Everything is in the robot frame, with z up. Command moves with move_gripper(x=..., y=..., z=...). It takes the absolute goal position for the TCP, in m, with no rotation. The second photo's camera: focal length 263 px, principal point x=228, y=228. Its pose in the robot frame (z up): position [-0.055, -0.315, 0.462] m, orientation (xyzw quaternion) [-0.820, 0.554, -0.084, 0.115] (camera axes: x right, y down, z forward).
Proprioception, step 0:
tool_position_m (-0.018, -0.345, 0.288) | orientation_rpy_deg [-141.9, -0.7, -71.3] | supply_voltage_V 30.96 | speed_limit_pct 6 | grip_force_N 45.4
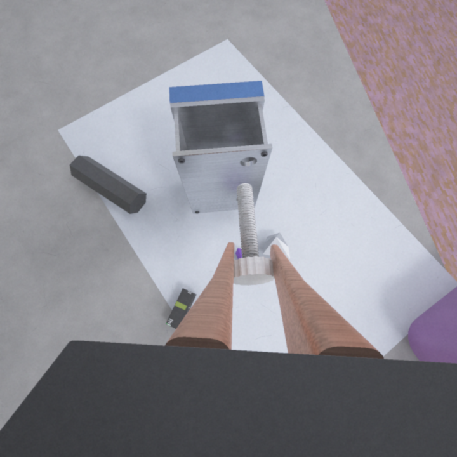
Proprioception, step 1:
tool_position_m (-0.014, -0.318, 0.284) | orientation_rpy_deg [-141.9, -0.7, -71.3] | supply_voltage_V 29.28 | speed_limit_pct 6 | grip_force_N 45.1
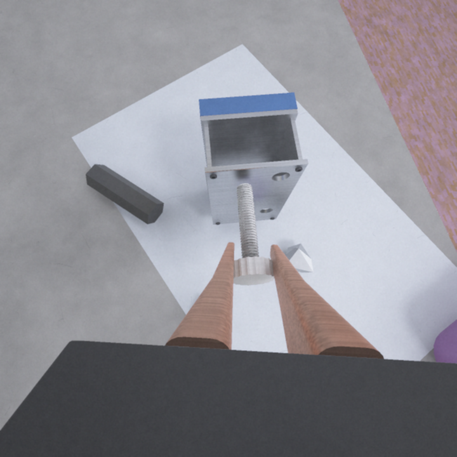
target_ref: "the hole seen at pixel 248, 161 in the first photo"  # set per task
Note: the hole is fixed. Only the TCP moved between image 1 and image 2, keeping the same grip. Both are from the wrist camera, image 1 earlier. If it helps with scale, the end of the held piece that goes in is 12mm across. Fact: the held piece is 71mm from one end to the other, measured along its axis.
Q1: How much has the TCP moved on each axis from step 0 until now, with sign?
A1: (0.004, 0.027, -0.004)
